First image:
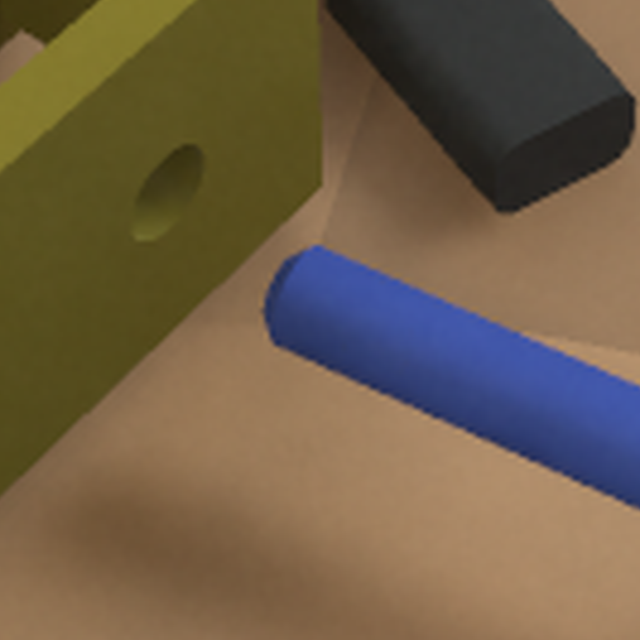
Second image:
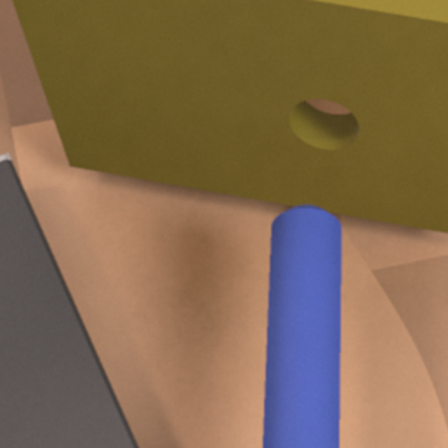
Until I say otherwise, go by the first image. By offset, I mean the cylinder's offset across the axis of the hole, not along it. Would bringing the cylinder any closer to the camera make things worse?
No
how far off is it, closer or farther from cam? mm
farther, 2.9 mm
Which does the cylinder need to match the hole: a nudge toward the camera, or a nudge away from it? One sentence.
It needs a nudge toward the camera.
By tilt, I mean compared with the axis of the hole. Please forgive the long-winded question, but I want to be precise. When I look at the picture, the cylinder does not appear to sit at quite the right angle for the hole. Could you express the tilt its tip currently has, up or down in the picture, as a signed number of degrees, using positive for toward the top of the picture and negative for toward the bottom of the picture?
-8°
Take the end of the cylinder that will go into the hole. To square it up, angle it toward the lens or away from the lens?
Away from the lens
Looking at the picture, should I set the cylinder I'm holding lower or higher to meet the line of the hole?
higher
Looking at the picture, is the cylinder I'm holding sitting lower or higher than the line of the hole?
lower
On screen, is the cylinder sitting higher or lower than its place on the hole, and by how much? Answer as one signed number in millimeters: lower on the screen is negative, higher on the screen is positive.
-1.5 mm
